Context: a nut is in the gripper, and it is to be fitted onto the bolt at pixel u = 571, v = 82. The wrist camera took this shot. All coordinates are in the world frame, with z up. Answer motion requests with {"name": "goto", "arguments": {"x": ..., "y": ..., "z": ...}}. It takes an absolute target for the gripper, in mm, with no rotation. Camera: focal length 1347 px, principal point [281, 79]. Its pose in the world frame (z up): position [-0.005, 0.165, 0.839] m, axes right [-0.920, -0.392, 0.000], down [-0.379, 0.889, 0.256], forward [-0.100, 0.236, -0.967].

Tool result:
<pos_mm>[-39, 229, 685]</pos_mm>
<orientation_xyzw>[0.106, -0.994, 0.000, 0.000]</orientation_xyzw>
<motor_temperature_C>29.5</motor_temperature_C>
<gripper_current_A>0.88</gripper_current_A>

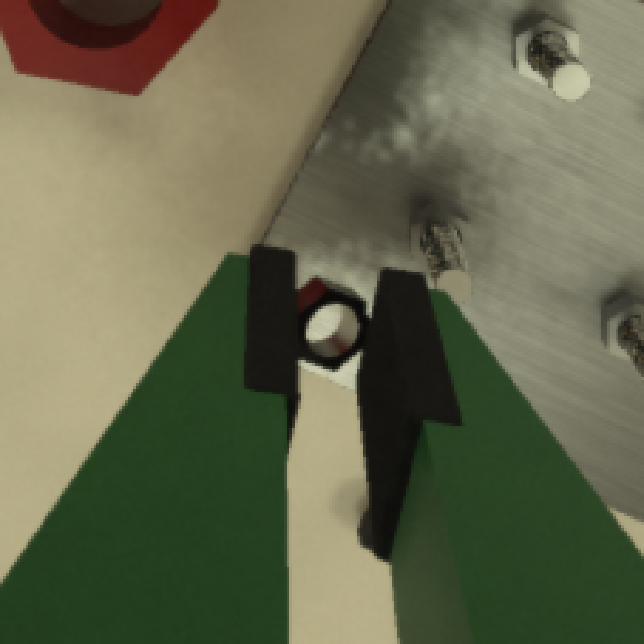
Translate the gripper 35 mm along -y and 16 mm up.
{"name": "goto", "arguments": {"x": -39, "y": 194, "z": 701}}

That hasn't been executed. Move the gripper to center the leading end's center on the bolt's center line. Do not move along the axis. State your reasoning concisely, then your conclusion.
Now at [-39, 229, 685]
Move by [-25, -35, 0]
x: -39 - 25 = -64
y: 229 - 35 = 194
z: 685 + 0 = 685
Final answer: {"name": "goto", "arguments": {"x": -64, "y": 194, "z": 685}}
